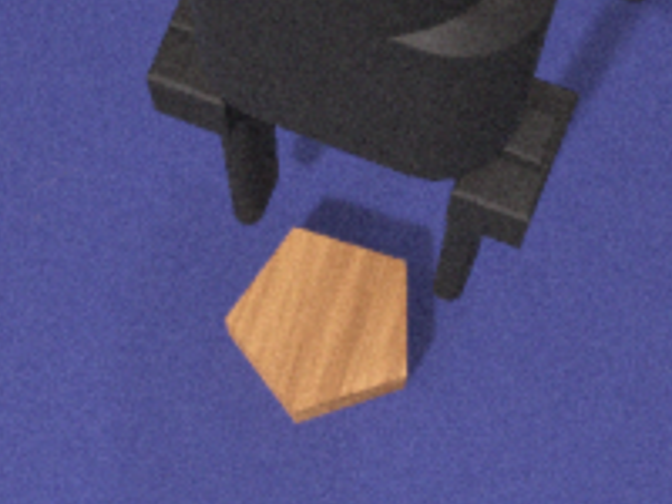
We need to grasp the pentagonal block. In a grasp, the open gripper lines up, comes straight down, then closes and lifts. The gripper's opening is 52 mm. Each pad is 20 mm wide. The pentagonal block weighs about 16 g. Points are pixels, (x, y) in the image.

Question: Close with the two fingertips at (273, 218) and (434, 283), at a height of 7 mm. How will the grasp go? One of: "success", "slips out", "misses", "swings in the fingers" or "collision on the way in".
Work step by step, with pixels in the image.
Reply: Way in: clear.
The fingers overlap it by 6 mm from their tips.
Width at the pads: 37 mm
Once gripped, the pads press on it about 20° from head-on.
Weight: about 16 g
Center of mass: (325, 325), 20 mm horizontally from the middle of where it's gripped
The pads can hold that.
Answer: success
